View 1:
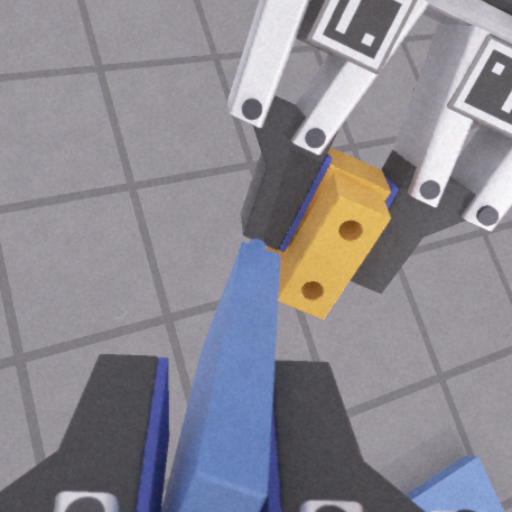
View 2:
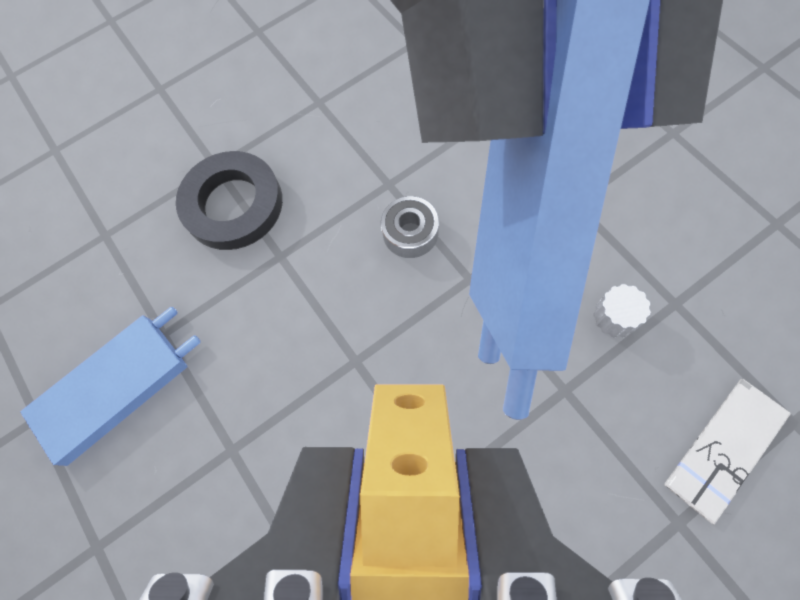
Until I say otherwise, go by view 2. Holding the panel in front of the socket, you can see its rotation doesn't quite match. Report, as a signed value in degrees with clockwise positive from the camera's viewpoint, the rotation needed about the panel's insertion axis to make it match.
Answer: +7 degrees
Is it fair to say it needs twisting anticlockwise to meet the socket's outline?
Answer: No
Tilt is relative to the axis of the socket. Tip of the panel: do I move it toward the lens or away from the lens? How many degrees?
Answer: Toward the lens, 3°
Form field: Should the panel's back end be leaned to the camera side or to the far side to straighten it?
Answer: The back end should be leaned 3° to the far side.
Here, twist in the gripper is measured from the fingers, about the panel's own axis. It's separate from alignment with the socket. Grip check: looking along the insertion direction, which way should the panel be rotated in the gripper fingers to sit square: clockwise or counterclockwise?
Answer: Counterclockwise
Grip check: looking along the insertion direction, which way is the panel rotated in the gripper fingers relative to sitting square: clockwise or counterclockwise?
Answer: Clockwise
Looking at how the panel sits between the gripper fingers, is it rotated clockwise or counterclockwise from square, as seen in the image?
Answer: Clockwise
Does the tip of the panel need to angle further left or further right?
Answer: Further right
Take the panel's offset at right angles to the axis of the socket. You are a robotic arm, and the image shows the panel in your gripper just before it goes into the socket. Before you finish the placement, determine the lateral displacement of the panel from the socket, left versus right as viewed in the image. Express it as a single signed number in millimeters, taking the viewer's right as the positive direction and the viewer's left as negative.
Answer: +14.3 mm
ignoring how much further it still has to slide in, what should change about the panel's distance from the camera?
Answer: make it closer
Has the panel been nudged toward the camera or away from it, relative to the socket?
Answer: Away from it
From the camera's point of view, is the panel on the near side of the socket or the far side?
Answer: The far side.
